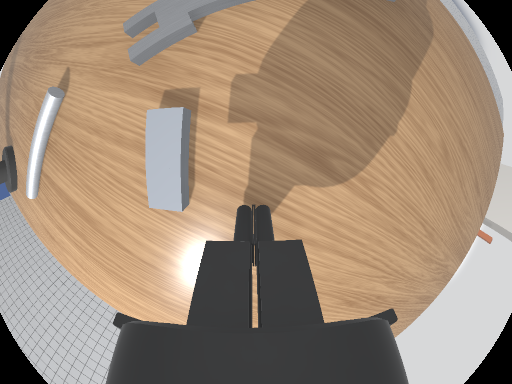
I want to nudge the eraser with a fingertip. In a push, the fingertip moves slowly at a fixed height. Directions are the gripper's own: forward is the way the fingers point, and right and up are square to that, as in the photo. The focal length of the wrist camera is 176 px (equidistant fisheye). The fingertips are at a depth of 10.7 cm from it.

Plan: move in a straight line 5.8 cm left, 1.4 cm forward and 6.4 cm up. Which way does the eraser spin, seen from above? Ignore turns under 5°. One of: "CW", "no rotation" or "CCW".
CCW
